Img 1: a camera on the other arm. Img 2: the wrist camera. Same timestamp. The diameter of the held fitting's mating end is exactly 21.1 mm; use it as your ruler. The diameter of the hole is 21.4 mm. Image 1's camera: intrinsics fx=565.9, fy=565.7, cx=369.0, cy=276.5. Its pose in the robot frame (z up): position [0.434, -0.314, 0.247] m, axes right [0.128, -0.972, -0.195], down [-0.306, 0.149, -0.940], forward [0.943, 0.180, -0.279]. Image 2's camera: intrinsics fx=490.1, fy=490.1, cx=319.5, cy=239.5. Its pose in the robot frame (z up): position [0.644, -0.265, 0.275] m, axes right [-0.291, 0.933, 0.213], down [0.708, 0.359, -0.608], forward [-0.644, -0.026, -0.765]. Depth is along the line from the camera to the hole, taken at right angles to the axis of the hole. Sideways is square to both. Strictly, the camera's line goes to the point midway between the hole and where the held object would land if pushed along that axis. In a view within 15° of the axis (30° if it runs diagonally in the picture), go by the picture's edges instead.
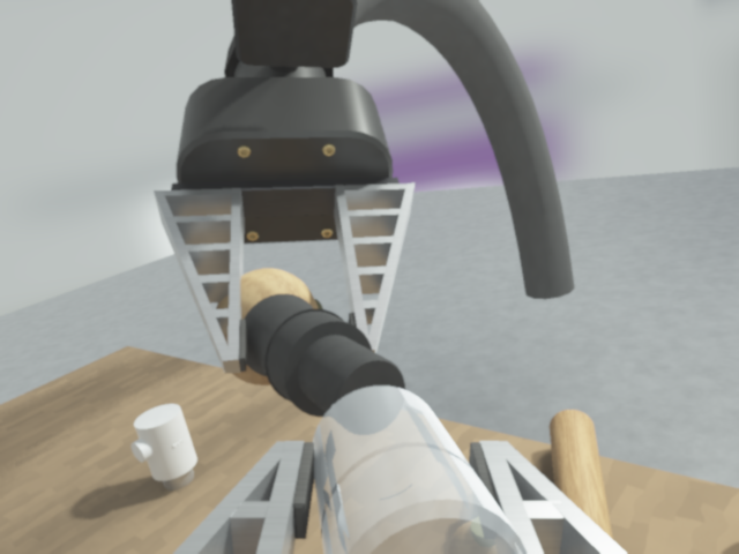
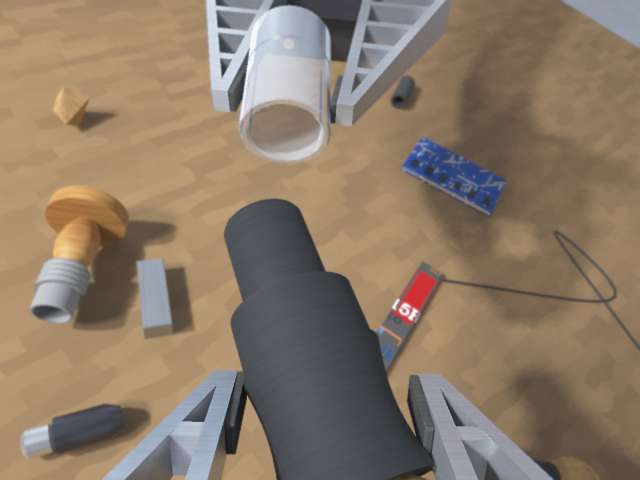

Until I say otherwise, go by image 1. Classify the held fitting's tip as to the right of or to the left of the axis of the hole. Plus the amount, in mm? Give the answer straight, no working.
3.5 mm right
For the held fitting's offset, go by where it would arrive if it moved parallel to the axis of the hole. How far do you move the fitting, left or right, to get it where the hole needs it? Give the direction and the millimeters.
3.5 mm left
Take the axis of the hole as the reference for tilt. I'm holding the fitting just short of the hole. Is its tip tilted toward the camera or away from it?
Away from the camera.
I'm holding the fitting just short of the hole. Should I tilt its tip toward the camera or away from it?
Toward the camera.
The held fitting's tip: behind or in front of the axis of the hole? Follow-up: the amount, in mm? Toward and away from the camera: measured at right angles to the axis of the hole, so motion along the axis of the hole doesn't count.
2.7 mm behind
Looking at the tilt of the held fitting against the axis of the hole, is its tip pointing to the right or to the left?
right
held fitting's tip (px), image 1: [373, 397]
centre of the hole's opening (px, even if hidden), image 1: [377, 448]
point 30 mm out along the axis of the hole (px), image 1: [357, 396]
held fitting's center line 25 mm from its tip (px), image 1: [331, 369]
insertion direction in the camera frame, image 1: [0.16, 0.15, -0.98]
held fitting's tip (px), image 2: [262, 224]
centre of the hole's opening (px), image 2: [284, 134]
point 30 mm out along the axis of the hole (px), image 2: [279, 217]
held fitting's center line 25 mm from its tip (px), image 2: [291, 306]
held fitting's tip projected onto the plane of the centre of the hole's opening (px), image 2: [270, 137]
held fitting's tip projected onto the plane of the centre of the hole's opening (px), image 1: [398, 452]
